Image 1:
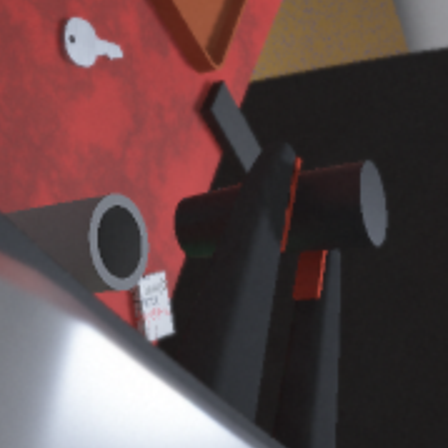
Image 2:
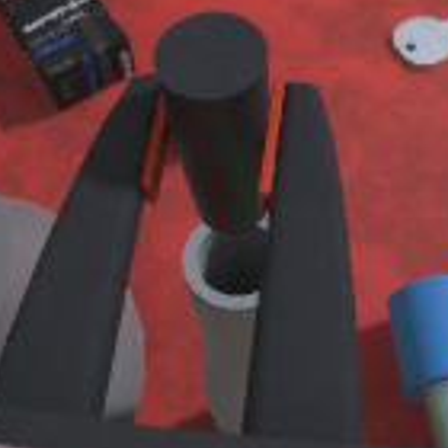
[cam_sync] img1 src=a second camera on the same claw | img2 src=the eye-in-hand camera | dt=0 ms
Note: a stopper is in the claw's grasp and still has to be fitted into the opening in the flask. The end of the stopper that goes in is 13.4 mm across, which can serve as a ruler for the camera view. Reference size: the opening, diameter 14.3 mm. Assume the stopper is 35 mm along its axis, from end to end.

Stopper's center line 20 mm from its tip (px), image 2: [221, 127]
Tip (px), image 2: [232, 202]
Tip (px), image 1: [190, 227]
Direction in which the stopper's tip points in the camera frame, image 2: [0.03, 0.53, 0.84]
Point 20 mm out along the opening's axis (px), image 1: [207, 231]
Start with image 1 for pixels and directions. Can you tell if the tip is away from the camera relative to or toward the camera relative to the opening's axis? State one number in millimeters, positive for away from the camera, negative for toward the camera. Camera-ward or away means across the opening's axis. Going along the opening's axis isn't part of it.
1
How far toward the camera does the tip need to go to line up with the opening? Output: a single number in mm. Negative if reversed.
1
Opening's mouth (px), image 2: [238, 257]
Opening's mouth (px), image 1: [120, 242]
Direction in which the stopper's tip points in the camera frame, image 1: [-0.94, 0.09, 0.32]
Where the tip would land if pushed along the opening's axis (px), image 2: [239, 249]
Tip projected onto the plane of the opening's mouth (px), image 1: [122, 235]
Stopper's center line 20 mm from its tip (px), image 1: [289, 214]
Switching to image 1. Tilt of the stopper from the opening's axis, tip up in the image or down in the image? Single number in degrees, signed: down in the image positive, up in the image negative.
1
